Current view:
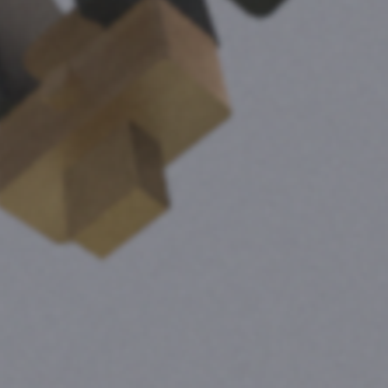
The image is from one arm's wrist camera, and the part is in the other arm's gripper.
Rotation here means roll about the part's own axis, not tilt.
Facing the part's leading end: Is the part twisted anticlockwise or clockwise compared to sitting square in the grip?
Clockwise
